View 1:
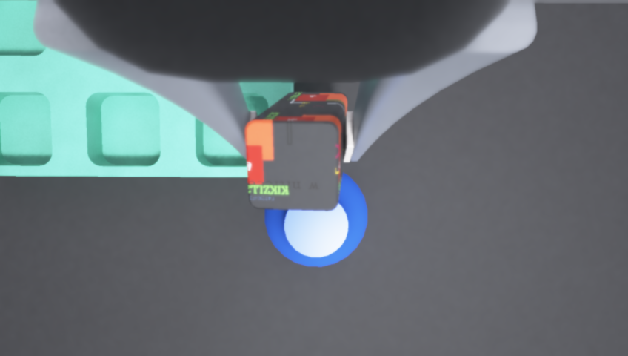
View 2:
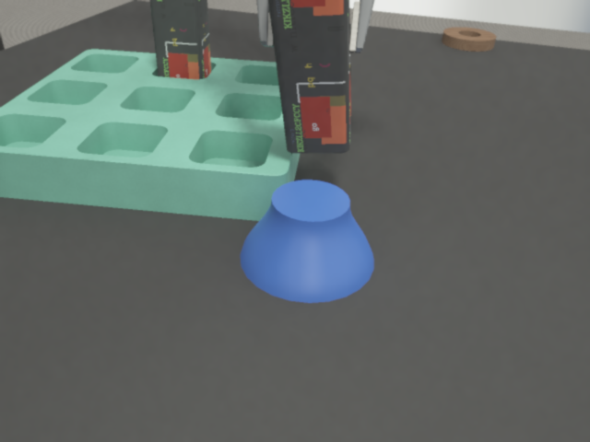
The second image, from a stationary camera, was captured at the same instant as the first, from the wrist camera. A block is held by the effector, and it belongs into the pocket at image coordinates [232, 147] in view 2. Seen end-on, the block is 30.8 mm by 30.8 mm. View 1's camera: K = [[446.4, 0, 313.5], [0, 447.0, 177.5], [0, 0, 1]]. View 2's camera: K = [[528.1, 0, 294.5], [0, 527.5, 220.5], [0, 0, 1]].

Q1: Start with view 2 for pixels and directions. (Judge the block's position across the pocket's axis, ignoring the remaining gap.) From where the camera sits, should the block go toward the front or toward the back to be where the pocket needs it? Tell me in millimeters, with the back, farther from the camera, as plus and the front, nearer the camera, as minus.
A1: +2.2 mm

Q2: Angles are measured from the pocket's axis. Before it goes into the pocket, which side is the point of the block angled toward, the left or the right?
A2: It's angled toward the right.

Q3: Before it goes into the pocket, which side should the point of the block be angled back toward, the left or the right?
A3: It should be angled back toward the left.

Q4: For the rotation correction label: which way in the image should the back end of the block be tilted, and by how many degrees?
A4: Right, 7.5°

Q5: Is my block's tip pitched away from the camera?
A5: Yes.

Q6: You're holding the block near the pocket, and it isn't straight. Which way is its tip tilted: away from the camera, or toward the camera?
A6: away

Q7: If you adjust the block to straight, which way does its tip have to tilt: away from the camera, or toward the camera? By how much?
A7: Toward the camera, 11.9 degrees

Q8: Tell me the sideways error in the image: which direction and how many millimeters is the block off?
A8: Right, 44.2 mm

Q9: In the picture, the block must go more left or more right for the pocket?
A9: More left
